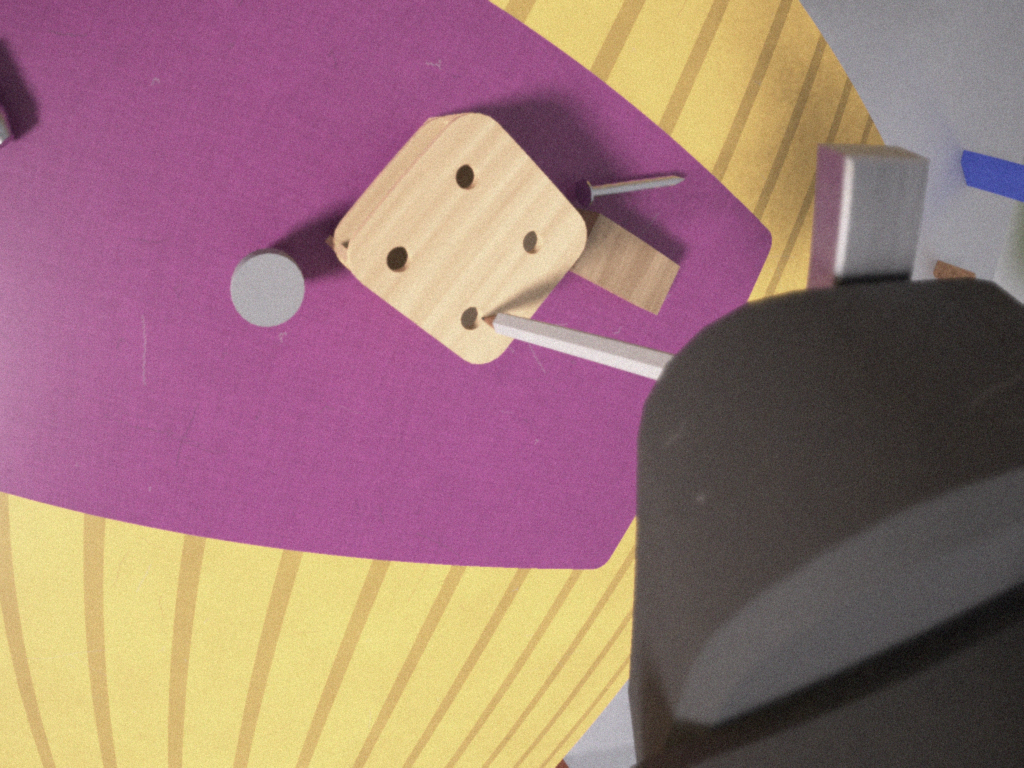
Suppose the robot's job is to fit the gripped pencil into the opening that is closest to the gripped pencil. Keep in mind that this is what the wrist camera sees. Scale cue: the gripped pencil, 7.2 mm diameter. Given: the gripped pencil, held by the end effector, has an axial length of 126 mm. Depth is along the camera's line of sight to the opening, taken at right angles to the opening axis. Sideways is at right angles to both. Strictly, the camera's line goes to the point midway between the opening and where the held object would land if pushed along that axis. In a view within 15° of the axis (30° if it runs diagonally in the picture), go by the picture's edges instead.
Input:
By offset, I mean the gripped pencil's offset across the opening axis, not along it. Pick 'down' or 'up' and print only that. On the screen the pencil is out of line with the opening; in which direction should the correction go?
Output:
down

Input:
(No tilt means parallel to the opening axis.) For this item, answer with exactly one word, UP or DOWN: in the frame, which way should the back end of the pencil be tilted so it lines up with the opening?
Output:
DOWN

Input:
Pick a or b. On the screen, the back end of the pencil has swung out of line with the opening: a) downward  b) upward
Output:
b

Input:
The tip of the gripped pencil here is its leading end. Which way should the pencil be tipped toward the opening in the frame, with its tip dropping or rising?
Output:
rising

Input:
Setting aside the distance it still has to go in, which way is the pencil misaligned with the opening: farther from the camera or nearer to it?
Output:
Farther

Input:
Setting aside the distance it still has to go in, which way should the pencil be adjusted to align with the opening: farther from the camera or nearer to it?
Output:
Nearer

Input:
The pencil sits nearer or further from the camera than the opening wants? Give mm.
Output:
Further, 2.9 mm.

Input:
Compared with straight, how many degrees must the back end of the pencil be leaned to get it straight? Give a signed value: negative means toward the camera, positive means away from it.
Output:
-3°

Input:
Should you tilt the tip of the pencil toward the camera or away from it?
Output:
away
